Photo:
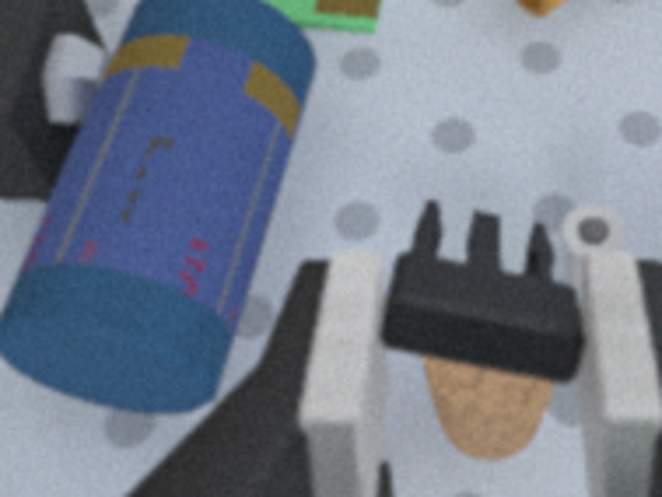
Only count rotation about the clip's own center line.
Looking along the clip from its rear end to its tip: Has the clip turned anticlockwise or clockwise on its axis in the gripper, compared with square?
clockwise
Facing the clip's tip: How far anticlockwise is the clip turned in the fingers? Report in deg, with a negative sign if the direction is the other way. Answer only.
12
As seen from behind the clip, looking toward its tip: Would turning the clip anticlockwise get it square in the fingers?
yes
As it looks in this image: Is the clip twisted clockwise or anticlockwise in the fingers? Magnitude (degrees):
clockwise, 12°
